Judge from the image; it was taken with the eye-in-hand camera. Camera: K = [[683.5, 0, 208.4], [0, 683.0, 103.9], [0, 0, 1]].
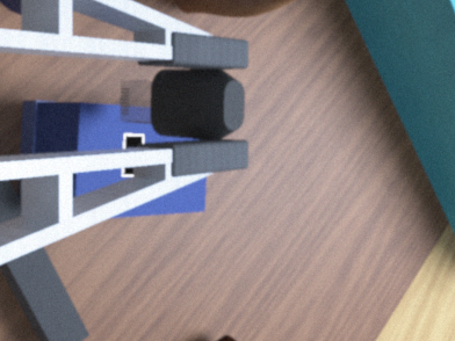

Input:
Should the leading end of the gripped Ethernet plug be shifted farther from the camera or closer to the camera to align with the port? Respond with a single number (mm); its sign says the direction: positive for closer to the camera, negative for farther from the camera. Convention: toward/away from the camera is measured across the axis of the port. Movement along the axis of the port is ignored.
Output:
-10.4
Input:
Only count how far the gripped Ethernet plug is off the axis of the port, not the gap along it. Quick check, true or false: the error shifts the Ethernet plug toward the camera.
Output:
True
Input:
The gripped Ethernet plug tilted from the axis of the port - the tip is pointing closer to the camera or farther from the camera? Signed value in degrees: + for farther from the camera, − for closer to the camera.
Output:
-2
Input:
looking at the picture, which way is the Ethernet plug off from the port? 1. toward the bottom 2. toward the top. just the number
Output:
2
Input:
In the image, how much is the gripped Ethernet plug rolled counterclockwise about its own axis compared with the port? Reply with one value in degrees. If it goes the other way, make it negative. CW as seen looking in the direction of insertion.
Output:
3
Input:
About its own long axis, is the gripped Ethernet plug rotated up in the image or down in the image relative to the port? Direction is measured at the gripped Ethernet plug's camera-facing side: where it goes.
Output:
down
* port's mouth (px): (133, 155)
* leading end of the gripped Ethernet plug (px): (128, 101)
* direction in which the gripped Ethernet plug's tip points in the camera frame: [-0.74, -0.03, 0.67]
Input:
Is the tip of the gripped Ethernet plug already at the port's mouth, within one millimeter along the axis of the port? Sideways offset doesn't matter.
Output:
no
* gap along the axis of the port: 9.4 mm
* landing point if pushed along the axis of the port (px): (108, 101)
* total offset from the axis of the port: 19.0 mm
